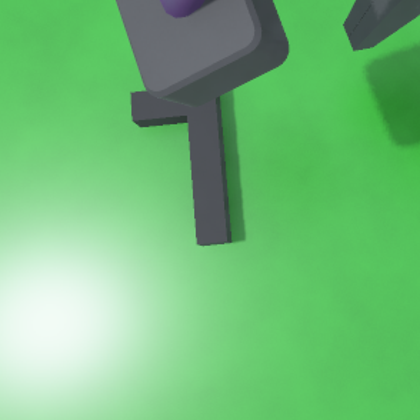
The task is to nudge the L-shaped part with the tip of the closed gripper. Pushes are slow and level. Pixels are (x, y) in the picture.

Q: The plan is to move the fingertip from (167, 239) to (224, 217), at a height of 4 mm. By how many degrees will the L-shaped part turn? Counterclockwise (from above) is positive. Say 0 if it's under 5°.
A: 27
